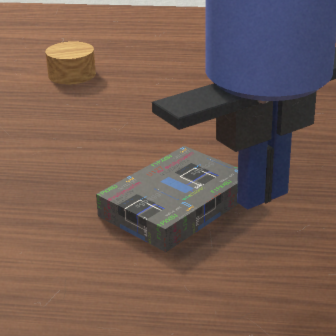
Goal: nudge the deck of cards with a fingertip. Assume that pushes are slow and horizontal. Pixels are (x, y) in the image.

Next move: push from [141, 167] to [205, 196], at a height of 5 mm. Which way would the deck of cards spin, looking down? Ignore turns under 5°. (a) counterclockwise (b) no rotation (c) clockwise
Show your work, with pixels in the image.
In the image, it goes mostly right.
The center of mass is at [175, 194]. Projected to the push's height, it's at [176, 199].
The push's line passes above the center of mass.
Pushing right, above the center of mass, turns it clockwise.
Answer: c
